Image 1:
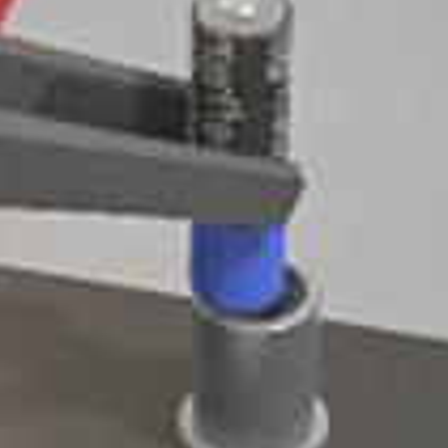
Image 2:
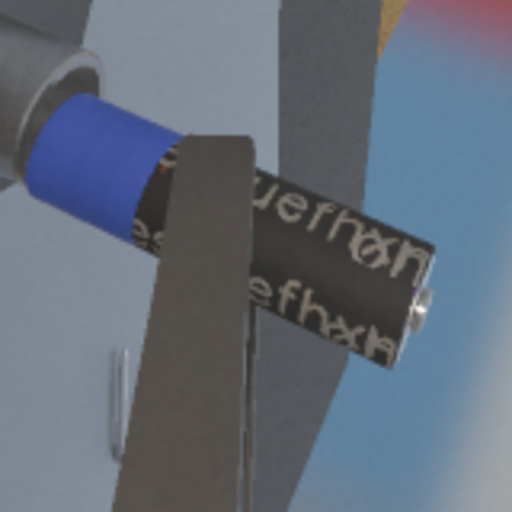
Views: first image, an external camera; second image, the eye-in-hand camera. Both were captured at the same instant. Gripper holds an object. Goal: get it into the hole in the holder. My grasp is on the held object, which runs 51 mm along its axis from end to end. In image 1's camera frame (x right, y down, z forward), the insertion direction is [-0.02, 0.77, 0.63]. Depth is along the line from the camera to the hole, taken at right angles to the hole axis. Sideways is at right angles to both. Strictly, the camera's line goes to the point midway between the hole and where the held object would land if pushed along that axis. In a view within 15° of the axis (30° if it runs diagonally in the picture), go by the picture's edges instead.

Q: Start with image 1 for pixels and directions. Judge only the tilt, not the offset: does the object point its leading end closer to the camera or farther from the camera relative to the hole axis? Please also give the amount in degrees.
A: 0.0 degrees

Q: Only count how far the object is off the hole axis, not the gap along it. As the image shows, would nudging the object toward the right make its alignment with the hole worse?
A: No

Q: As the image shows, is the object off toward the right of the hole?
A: No

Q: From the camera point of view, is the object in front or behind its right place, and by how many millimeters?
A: In front, 1.0 mm
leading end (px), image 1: (236, 283)
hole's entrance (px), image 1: (256, 289)
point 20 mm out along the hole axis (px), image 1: (259, 184)
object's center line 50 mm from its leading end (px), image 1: (241, 9)
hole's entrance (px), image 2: (64, 120)
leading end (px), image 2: (61, 144)
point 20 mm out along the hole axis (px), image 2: (193, 178)
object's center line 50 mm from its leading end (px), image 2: (416, 307)
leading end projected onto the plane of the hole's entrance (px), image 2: (48, 138)
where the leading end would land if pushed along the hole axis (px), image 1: (236, 293)
